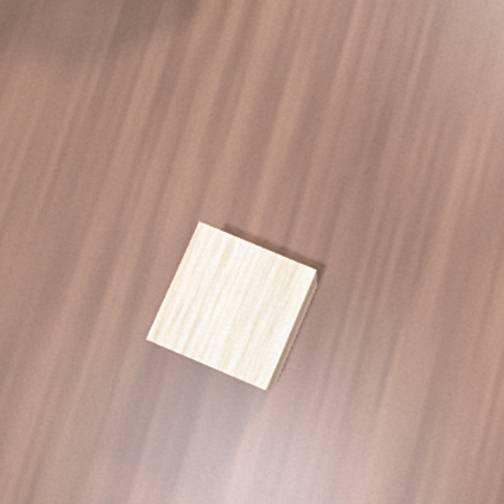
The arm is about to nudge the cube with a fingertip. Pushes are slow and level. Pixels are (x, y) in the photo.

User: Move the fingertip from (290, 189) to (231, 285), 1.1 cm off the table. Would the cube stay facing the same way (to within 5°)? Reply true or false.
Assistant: false
